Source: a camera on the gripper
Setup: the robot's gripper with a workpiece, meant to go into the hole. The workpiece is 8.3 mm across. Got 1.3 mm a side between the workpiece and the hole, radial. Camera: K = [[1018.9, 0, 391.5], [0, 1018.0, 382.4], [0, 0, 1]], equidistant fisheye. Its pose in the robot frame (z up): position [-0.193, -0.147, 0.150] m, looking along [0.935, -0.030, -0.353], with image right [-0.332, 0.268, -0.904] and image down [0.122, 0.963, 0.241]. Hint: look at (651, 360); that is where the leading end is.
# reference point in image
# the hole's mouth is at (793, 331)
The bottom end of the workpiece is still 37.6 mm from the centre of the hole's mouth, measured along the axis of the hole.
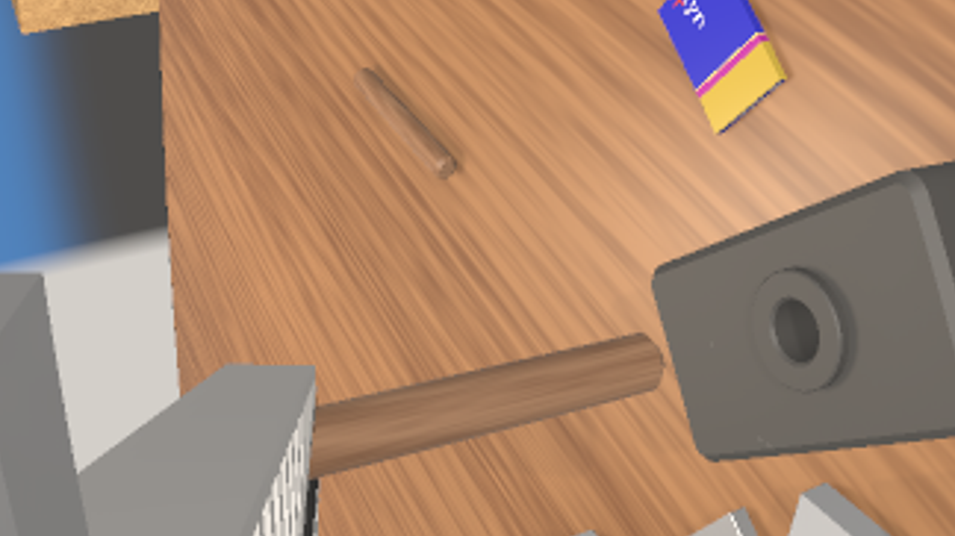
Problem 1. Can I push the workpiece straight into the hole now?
No. Shift the workpiece 2.2 mm toward the bottom of the picture and 10.5 mm away from the viewer. Then guide it straight in.

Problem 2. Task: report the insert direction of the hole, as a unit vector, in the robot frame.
[0.00, 0.00, -1.00]

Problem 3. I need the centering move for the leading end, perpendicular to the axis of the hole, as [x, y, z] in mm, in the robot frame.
[10.5, 2.5, 0.0]

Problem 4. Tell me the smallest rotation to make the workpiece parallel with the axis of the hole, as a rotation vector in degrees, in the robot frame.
[-2, 1, 0]

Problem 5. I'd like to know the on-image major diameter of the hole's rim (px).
64

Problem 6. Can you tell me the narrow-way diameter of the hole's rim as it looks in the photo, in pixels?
43

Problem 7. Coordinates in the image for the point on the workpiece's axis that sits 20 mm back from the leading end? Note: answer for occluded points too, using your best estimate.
(531, 390)

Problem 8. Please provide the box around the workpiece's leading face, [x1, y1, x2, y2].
[639, 340, 664, 379]

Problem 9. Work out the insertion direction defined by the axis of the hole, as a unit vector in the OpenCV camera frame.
[0.90, -0.24, 0.35]

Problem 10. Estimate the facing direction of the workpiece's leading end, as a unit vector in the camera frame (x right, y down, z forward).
[0.91, -0.20, 0.37]

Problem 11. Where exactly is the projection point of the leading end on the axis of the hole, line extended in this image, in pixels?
(617, 386)

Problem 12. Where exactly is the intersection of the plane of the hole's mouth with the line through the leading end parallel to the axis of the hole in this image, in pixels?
(831, 306)

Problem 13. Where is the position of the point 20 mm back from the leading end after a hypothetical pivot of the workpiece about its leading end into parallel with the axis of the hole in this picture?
(531, 395)
